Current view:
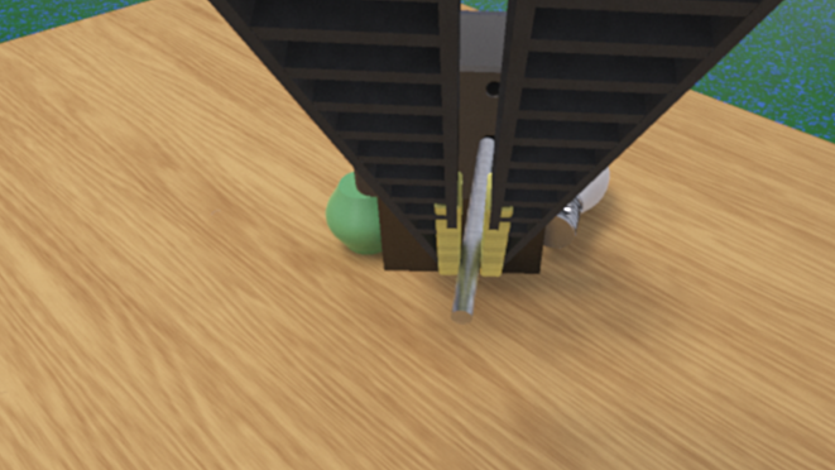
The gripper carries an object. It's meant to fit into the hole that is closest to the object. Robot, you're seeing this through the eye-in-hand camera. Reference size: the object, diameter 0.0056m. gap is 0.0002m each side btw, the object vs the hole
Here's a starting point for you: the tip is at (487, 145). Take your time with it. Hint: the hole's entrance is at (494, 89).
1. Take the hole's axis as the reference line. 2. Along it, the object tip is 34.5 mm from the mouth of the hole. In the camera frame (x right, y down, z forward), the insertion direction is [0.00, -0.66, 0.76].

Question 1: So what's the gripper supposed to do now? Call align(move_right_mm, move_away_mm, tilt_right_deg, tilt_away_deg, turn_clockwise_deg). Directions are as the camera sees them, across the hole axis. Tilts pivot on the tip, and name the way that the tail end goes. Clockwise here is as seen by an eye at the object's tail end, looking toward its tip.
align(2.6, -1.7, 5, -3, 0)
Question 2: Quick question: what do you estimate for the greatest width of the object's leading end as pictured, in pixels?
17 px
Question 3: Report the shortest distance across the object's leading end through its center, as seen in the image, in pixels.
14 px
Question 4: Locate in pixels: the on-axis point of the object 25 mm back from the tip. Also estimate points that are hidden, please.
(480, 195)
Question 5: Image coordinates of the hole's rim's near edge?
(494, 81)
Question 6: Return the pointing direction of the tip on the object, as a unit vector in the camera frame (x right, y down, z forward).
[0.09, -0.70, 0.71]
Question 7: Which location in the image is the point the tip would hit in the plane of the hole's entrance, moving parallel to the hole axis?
(487, 93)
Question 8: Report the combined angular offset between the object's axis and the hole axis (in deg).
6.5 deg
